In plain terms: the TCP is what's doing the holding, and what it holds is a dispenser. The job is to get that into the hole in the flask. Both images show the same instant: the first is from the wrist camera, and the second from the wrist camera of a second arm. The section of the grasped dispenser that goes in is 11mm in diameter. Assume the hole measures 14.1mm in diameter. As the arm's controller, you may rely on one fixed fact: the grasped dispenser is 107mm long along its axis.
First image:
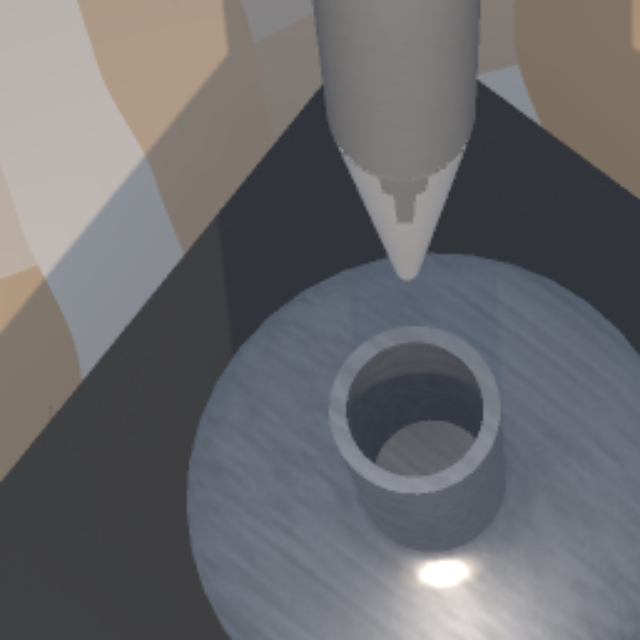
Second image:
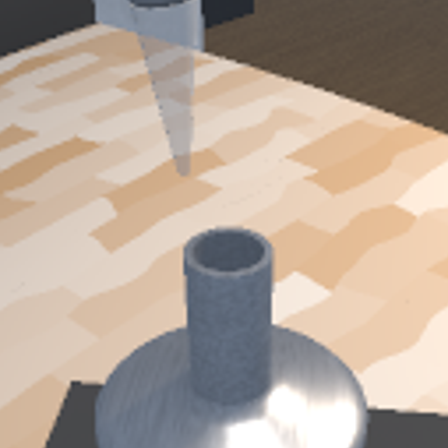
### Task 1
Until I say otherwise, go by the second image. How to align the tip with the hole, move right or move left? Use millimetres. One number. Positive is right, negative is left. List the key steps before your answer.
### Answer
Tip at (184, 173), hole at (228, 250)
Gap along the axis ≈ 19.3 mm
Pushed straight in, it lands at (188, 262)
Its miss has a component of 39.6 px left
Scale that way ≈ 5.19 px/mm
Offset = 39.6 / 5.19 = 7.6 mm
So: 7.6
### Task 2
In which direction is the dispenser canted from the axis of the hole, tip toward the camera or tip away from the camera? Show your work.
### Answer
Tip at (184, 173)
30 mm back along its center line: (164, 12)
If it were straight, that would be at (175, 13)
The difference has a component of 1.6 px away from the camera
At about 1.79 px/mm, that's 1.6 / 1.79 = 0.9 mm
Its back end leans asin(0.9 / 30) = 2° that way, so its tip points toward the camera
So: Toward
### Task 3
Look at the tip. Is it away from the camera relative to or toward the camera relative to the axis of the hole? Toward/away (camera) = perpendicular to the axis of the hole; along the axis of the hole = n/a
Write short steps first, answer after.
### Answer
The second image: tip at (184, 173), hole at (228, 250)
The first image: tip at (407, 268), hole at (414, 409)
Let g be the gap along the axis, d the offset away from the second image's camera, and s the offset to the right in the second image
s ≈ -7.6 mm
In the second image it looks 14.1 mm out along the axis: 0.83 g + 0.55 d + 0.02 s = 14.1
In the first image it looks 12.7 mm out along the axis: 0.26 g - 0.64 d - 0.73 s = 12.7
Solving: g = 19.4 mm, d = -3.3 mm
So: Toward
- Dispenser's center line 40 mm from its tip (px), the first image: (399, 64)
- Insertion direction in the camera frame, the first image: [-0.01, 0.10, 1.00]
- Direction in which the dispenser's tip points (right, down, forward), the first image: [-0.06, 0.14, 0.99]
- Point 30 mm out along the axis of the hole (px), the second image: (225, 109)
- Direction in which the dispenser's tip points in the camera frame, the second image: [0.10, 0.76, 0.64]
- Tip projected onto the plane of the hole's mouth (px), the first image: (420, 330)
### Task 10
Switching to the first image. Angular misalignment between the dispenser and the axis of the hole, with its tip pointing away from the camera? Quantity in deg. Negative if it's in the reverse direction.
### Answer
-2
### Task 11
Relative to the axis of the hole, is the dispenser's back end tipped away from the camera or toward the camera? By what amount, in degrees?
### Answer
Away, 2 deg
